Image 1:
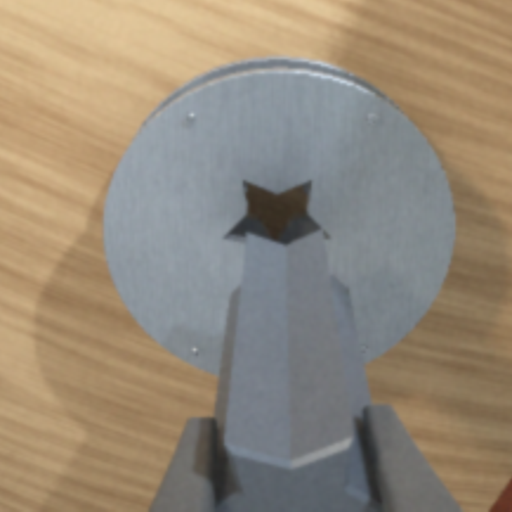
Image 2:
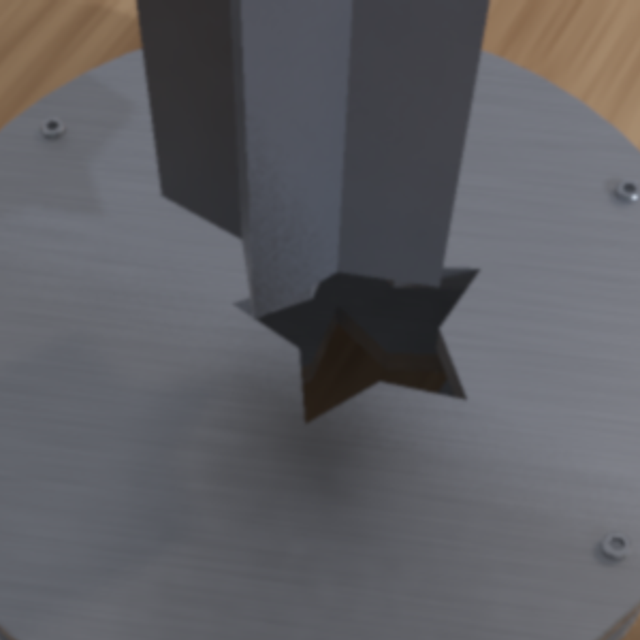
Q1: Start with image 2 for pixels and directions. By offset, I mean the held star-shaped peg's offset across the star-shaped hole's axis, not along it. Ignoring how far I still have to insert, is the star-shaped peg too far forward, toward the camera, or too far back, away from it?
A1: It's too far forward.
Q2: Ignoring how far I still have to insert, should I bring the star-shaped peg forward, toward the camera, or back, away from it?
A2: I should bring it back.
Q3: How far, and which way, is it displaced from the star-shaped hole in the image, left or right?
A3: 7.7 mm left
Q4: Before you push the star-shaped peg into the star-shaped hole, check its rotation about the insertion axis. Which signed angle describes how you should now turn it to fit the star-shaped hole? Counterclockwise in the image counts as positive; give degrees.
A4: -4°
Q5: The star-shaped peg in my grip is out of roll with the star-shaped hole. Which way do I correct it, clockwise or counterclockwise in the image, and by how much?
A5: Clockwise, by 4°.
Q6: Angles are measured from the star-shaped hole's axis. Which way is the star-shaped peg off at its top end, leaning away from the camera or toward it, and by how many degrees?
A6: Away from the camera, 2°
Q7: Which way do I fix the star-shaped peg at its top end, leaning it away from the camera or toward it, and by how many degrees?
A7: Toward the camera, 2°
